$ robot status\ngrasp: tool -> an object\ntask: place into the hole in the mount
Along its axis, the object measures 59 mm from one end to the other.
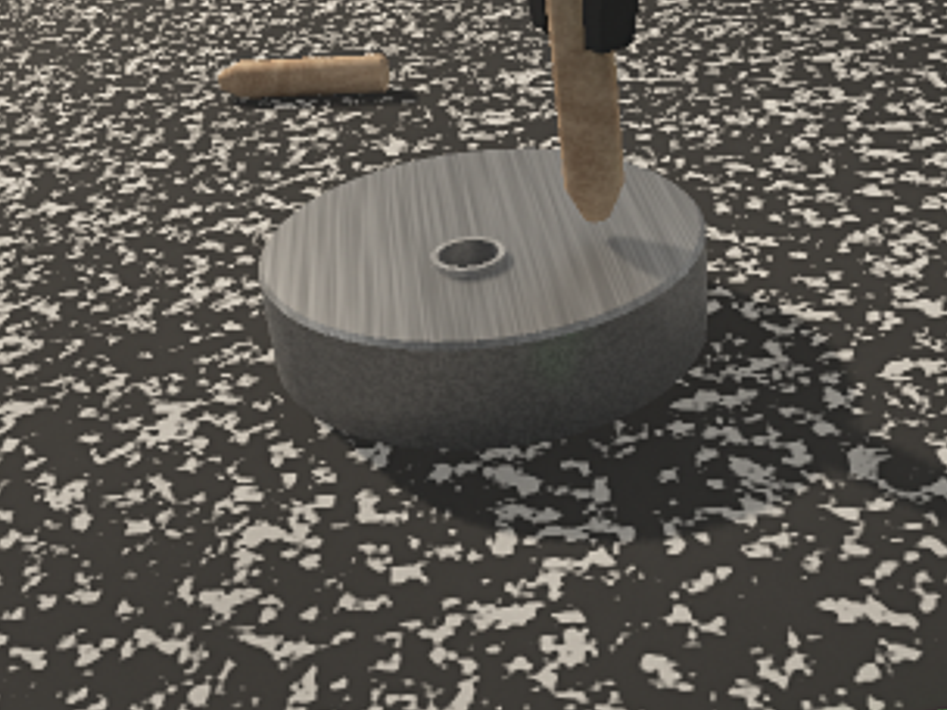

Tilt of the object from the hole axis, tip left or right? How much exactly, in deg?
Right, 2°
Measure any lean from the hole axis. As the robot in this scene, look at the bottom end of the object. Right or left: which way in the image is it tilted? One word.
right
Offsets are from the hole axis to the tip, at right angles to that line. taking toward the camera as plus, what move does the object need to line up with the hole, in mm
+7 mm
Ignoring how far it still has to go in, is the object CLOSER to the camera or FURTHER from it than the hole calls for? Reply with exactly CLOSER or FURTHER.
FURTHER
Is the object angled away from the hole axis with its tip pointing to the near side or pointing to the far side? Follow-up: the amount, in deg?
Near side, 2°
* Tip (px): (597, 216)
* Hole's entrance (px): (468, 253)
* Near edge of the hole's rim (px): (467, 266)
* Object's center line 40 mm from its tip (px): (580, 27)
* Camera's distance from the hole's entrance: 26.9 cm
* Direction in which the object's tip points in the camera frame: [0.14, 0.87, 0.47]
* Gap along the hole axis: 2 mm
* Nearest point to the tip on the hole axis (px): (467, 243)
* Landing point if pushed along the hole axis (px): (597, 226)
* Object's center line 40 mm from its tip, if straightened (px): (587, 28)
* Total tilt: 2°
